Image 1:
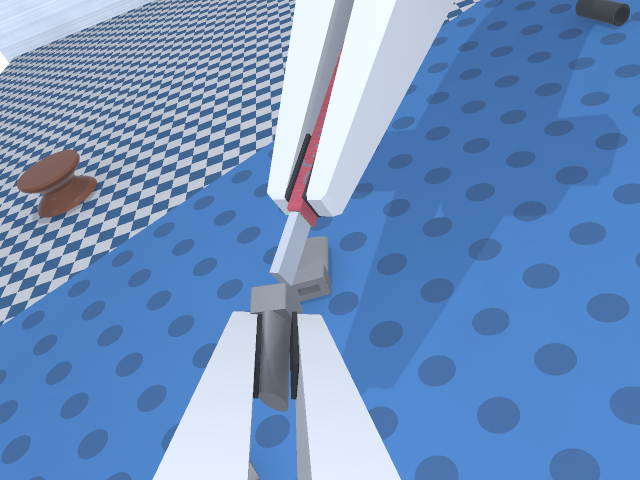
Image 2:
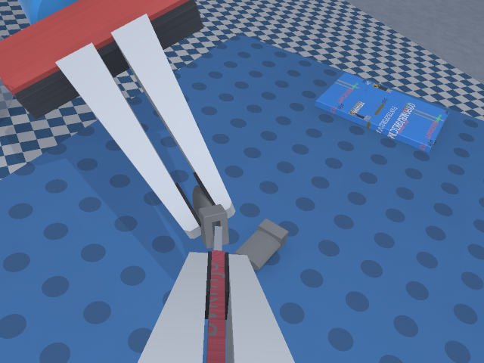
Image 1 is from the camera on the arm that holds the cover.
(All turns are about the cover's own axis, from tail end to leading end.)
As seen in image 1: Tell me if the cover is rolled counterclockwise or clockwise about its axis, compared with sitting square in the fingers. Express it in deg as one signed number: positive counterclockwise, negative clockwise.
21
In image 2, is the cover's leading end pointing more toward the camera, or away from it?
Toward
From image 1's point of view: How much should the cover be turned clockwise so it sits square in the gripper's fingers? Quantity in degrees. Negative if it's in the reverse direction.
21
